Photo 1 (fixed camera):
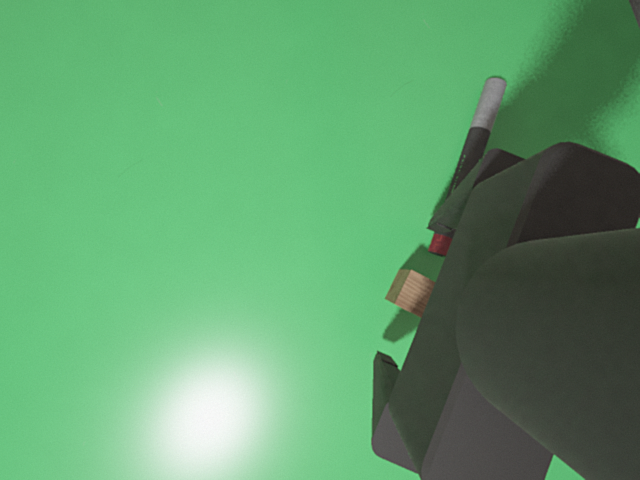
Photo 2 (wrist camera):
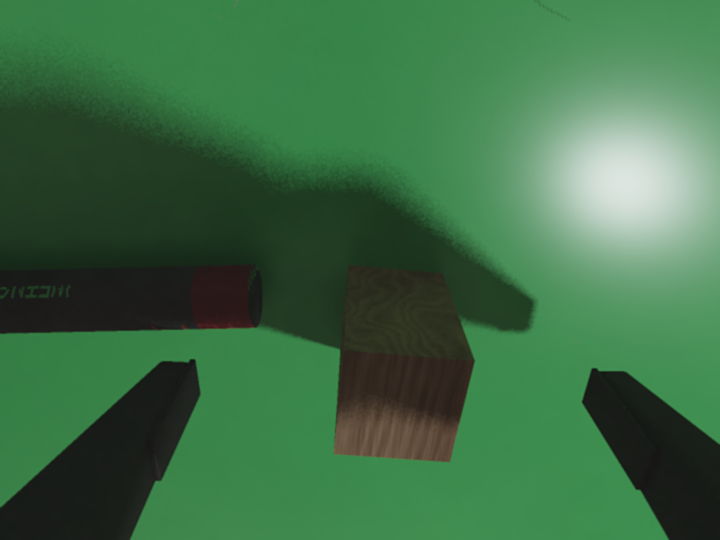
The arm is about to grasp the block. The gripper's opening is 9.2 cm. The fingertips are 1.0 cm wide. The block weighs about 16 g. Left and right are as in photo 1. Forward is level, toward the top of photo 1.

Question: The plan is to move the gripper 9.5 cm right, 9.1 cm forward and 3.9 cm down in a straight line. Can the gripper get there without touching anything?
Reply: No
